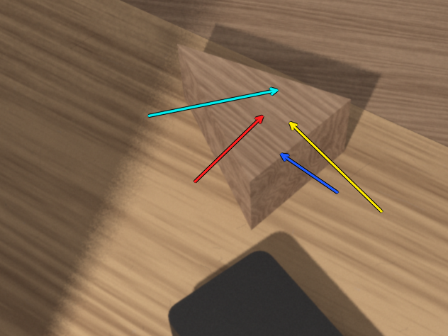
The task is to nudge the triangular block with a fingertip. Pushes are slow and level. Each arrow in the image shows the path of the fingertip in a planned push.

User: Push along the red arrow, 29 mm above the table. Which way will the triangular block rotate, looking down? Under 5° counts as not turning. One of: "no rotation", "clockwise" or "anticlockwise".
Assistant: anticlockwise
